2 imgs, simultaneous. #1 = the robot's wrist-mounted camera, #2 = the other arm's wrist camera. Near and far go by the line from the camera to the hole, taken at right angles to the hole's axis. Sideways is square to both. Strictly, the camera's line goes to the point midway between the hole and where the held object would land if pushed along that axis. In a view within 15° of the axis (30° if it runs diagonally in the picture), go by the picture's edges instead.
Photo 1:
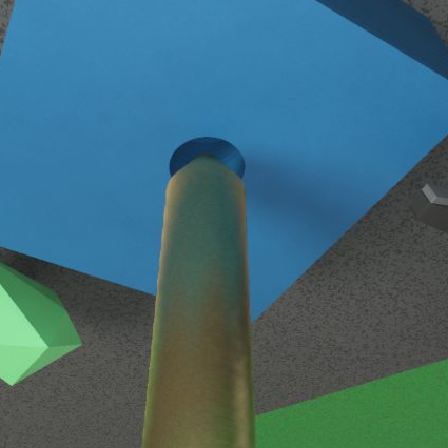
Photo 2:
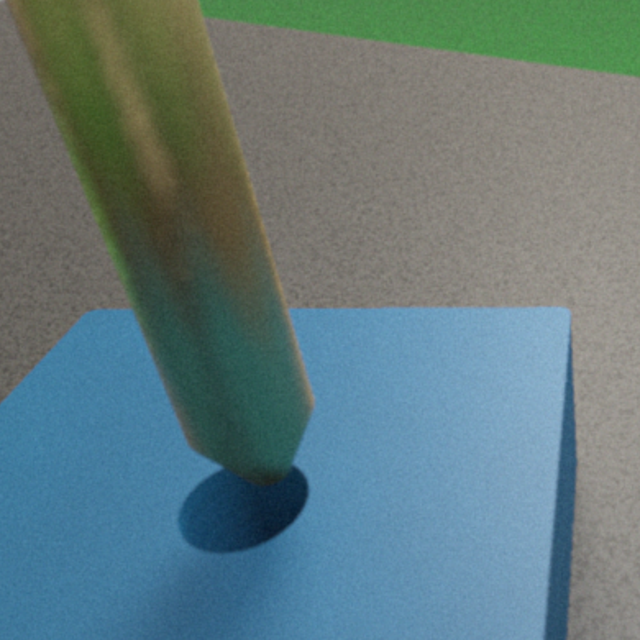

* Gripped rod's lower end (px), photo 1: (206, 163)
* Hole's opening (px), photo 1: (207, 168)
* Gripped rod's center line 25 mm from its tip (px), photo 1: (205, 224)
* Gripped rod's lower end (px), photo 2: (270, 471)
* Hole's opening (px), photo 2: (244, 502)
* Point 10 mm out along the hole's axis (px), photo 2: (230, 462)
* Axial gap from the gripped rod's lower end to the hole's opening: 5 mm
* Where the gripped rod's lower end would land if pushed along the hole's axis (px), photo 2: (276, 491)
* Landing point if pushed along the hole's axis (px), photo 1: (206, 153)

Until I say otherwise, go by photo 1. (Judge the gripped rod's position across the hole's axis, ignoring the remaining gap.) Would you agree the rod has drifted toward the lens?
Yes

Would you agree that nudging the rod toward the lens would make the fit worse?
Yes

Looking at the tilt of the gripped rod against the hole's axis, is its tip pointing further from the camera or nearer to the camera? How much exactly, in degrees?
1 degree nearer

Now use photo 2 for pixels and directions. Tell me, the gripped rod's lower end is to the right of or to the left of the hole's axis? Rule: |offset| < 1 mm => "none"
Right

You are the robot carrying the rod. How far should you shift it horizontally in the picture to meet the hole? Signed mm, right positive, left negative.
-6 mm
